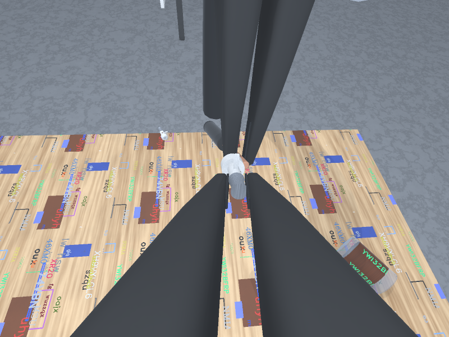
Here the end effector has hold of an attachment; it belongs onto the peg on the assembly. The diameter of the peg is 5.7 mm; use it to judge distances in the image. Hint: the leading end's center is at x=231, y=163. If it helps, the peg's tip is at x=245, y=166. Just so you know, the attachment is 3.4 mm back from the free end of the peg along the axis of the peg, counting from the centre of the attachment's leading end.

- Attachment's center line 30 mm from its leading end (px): x=238, y=186
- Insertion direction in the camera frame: [-0.24, -0.36, 0.90]
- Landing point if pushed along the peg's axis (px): x=230, y=161
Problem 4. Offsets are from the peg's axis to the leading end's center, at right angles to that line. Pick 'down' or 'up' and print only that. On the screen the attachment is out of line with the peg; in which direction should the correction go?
down
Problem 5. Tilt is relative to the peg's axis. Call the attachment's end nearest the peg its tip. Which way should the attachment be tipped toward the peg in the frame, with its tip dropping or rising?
dropping
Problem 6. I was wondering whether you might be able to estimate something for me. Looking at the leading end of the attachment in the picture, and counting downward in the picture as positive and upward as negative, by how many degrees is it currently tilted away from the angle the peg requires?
-3°
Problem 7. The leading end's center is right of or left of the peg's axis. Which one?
Left
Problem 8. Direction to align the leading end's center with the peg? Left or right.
Right
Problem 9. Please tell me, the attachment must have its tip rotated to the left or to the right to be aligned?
To the left.
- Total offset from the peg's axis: 11 mm
